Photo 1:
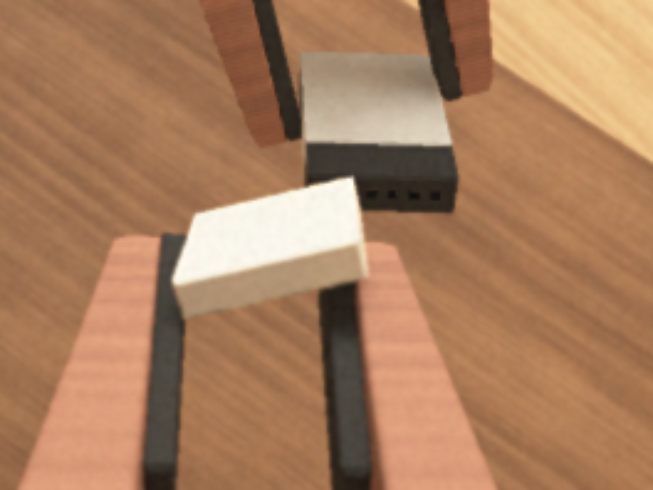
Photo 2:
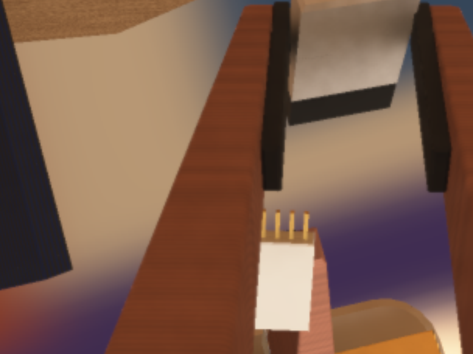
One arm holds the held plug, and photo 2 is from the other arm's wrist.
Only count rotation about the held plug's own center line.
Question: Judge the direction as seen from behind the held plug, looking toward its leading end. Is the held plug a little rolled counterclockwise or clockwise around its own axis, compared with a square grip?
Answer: counterclockwise
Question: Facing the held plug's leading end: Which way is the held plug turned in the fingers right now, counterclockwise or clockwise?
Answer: clockwise
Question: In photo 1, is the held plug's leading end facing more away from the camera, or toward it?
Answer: away
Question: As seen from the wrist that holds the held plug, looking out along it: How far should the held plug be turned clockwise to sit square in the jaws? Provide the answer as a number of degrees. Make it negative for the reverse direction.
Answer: 16.0
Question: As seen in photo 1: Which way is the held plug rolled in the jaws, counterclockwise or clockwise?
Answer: counterclockwise
